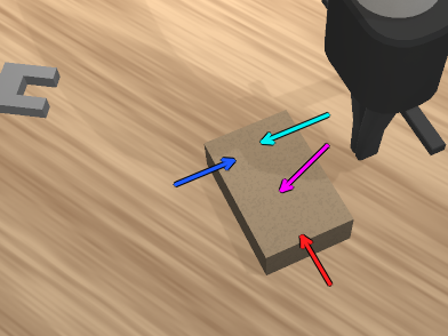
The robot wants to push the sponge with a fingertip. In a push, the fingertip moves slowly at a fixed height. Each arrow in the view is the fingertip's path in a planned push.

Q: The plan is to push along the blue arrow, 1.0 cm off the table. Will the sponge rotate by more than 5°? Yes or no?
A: Yes
